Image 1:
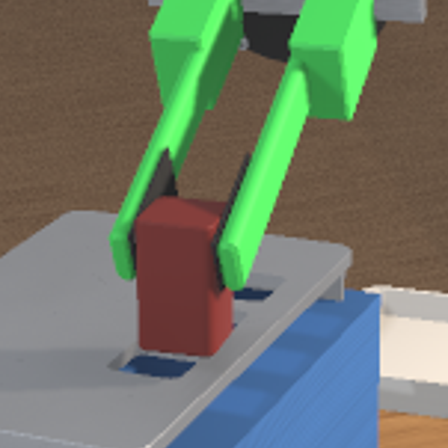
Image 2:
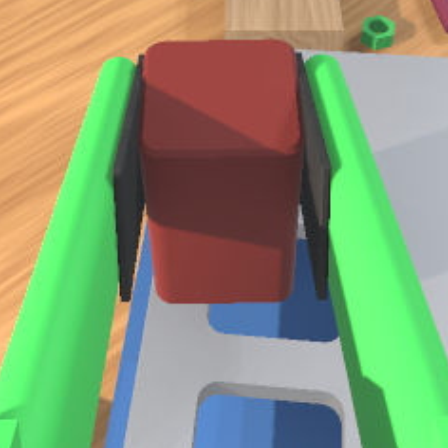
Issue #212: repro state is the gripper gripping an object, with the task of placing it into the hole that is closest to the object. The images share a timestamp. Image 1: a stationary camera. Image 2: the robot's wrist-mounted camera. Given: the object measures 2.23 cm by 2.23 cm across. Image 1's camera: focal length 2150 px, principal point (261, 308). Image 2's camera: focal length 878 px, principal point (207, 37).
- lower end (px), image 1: (186, 339)
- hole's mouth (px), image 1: (157, 359)
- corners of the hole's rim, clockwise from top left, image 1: (103, 368), (137, 339), (210, 350), (177, 380)
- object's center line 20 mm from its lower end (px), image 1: (185, 272)
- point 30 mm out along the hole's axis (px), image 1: (155, 259)
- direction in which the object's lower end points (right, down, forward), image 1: [0.00, 0.93, 0.37]
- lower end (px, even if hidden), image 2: (223, 245)
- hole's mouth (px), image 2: (277, 277)
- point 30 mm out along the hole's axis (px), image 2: (283, 168)
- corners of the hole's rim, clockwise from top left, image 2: (218, 218), (342, 227), (343, 344), (205, 332)
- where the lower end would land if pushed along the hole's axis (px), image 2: (224, 270)
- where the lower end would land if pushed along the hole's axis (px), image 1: (186, 364)
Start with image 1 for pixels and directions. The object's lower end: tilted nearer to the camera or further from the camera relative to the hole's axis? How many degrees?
0 degrees
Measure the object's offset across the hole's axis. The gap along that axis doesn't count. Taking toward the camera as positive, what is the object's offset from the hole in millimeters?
4.3 mm
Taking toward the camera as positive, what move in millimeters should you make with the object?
-4.3 mm
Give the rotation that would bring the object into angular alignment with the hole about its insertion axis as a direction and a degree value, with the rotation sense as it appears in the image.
clockwise 6 deg
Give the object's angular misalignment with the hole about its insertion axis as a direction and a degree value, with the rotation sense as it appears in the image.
anticlockwise 6 deg
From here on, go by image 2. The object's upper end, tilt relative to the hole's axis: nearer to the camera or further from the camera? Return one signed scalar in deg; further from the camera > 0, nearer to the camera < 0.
0
